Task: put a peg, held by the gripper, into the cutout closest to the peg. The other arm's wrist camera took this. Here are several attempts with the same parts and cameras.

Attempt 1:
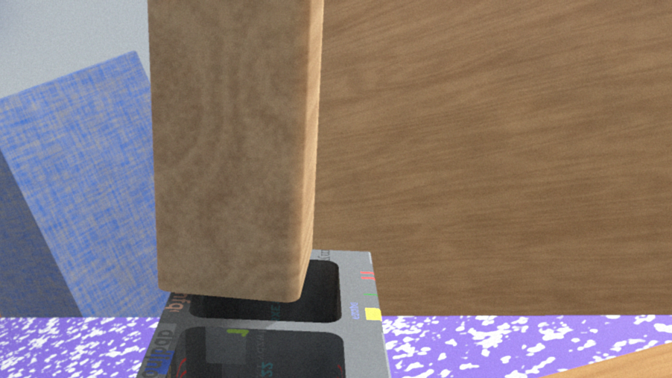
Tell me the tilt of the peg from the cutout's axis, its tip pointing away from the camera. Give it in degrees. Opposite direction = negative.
2

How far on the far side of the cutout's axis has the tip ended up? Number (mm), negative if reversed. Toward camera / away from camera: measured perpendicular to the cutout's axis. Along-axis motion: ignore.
4

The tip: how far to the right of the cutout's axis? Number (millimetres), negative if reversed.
-5

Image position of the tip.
(239, 265)

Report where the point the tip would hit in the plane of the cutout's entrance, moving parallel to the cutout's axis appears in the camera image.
(239, 276)

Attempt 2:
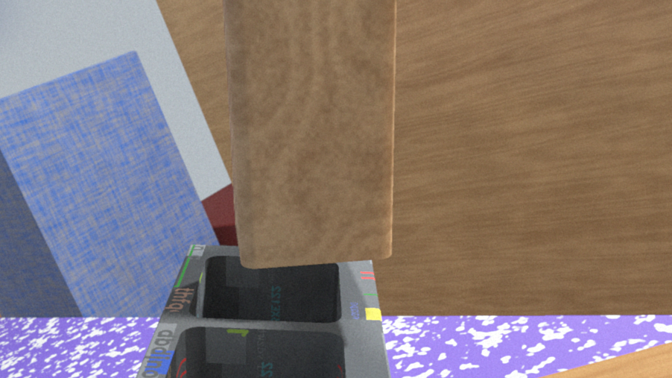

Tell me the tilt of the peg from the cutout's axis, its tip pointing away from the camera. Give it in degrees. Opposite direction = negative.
0

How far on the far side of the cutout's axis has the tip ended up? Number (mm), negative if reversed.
-1

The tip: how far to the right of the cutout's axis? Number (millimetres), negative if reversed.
7

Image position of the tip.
(308, 235)

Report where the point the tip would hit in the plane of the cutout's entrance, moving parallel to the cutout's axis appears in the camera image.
(306, 289)

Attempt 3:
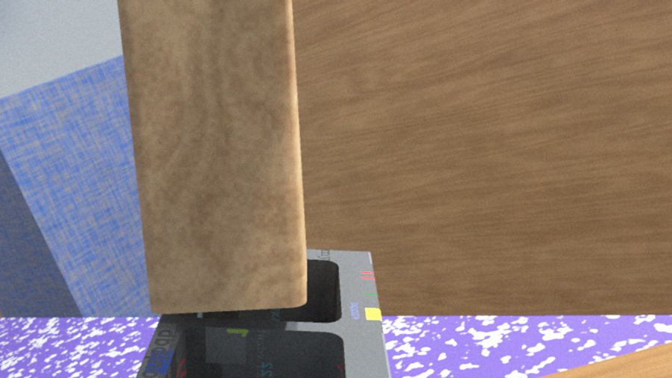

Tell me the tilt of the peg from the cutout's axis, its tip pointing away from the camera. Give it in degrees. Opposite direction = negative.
-7

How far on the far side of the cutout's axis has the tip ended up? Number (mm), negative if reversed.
-6

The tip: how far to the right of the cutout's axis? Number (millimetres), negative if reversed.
-6

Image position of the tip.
(234, 285)

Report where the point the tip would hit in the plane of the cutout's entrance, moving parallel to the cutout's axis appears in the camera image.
(234, 300)

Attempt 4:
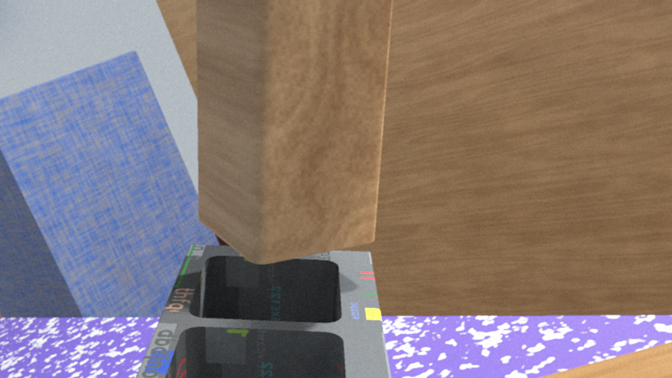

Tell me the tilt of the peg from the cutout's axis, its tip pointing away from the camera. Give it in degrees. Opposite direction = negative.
0

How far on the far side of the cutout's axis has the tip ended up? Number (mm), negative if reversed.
4

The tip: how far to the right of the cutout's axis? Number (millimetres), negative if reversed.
3

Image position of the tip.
(284, 228)

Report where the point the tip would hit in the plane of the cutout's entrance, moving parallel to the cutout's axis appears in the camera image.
(283, 276)
